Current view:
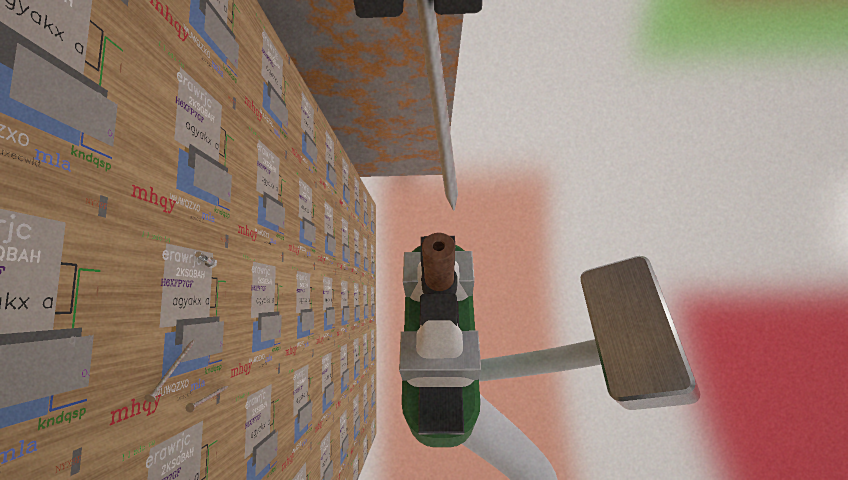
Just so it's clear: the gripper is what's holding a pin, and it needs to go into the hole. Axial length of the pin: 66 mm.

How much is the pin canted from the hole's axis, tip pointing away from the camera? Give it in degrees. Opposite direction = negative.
-17

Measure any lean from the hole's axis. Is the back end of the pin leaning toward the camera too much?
No

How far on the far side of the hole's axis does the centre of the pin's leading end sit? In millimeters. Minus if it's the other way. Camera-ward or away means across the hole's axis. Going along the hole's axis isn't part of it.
-2.3

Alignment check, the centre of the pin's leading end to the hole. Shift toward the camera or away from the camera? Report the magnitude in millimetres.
Away, 2.3 mm

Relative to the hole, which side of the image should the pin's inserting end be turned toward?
Left

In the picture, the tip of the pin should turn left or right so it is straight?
left

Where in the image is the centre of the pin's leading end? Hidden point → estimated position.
(453, 210)

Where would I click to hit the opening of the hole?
(438, 245)

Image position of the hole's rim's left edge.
(432, 245)

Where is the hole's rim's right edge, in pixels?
(444, 245)

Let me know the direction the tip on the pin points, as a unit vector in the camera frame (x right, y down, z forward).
[0.16, 0.77, 0.62]

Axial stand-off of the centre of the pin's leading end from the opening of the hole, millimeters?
22.8 mm

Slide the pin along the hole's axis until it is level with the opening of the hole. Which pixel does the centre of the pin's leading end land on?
(452, 251)

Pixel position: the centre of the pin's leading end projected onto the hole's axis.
(437, 204)
